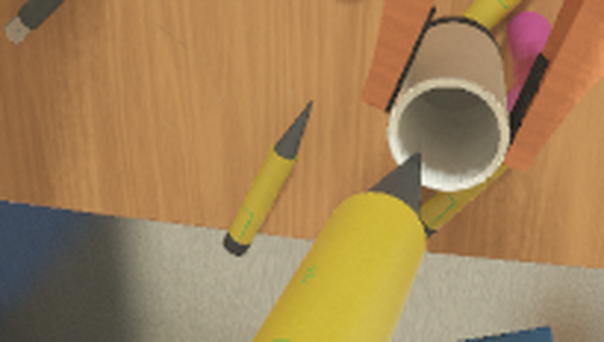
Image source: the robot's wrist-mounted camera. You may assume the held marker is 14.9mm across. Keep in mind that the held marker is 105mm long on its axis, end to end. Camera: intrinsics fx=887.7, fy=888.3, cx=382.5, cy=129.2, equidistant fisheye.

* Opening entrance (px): [448, 136]
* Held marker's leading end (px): [417, 156]
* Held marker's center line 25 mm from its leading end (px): [388, 214]
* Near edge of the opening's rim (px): [454, 86]
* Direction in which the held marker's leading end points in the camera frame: [0.22, -0.34, 0.92]
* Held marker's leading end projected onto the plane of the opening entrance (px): [418, 151]
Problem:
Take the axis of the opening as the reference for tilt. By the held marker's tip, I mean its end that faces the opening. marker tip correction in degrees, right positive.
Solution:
-7
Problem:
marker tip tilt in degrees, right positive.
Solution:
7
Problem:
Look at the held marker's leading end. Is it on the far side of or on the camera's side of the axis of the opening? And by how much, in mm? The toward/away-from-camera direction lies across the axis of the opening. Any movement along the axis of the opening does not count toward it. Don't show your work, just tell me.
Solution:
3.8 mm to the far side
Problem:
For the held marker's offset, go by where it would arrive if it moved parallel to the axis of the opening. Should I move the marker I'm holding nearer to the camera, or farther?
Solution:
I should move it nearer.
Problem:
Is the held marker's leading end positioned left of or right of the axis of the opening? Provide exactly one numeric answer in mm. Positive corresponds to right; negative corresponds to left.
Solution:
-5.2
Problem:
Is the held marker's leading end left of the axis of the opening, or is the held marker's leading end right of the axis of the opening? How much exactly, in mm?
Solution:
5.2 mm left
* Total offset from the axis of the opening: 6.4 mm
